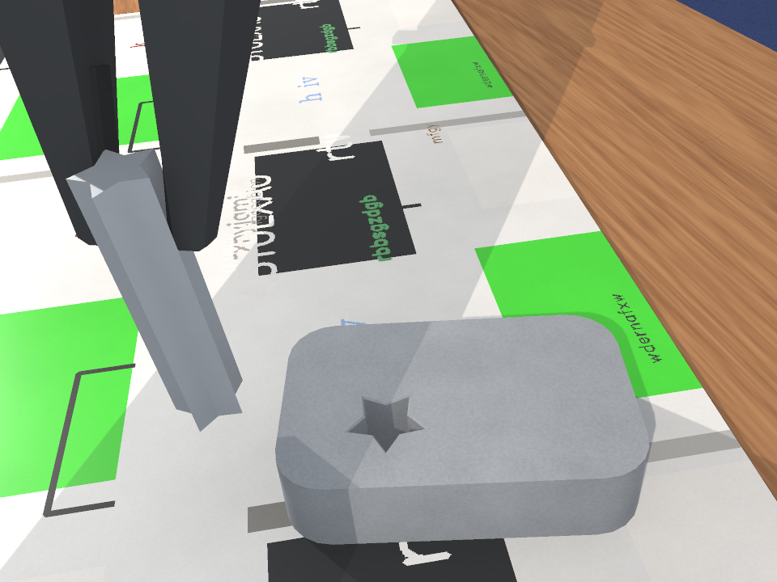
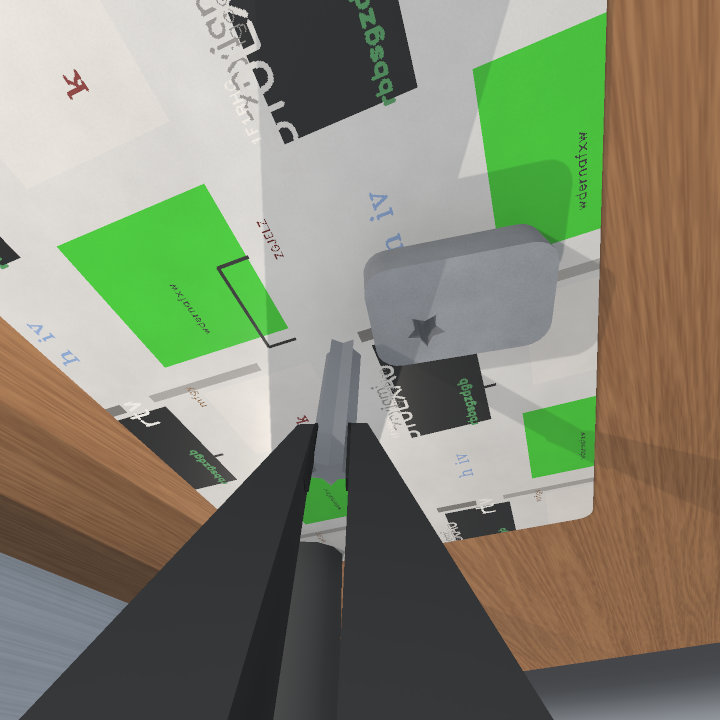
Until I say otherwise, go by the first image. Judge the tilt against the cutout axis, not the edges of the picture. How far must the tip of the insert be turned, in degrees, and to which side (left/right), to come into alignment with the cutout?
5 degrees, left

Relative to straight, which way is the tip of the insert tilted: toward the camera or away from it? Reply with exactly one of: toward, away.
away

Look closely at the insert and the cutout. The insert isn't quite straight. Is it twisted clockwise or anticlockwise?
clockwise

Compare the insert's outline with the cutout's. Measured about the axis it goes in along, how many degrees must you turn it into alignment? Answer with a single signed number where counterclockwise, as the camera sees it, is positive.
+11 degrees

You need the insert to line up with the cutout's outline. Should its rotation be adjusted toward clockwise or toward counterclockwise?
It should be adjusted toward counterclockwise.

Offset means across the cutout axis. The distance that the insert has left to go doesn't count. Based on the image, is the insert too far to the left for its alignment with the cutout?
Yes

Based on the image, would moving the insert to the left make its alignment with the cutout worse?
Yes

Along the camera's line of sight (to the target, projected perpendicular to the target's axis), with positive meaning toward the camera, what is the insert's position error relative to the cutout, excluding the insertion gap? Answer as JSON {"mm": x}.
{"mm": -10.9}

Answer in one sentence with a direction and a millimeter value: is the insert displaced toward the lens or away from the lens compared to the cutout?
It is displaced 10.9 mm away from the lens.
